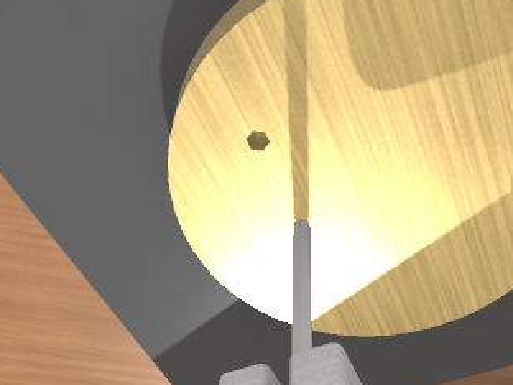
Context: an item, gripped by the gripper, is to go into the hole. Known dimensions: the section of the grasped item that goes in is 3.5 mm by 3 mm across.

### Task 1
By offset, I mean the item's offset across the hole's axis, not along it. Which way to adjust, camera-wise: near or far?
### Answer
Near.

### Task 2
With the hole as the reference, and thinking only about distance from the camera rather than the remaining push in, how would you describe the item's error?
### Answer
Further from the camera than the target

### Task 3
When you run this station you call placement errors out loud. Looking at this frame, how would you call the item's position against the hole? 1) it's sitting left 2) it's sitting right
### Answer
2

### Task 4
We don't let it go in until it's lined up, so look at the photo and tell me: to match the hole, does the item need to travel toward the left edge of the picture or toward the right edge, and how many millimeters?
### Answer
Toward the left edge, 8.1 mm

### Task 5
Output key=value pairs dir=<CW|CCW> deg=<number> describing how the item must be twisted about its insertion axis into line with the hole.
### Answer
dir=CCW deg=16

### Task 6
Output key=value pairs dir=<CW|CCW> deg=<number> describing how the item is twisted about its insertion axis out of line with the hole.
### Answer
dir=CW deg=16

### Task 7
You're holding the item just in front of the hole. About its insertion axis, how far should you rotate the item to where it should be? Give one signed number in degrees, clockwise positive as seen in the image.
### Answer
-16°
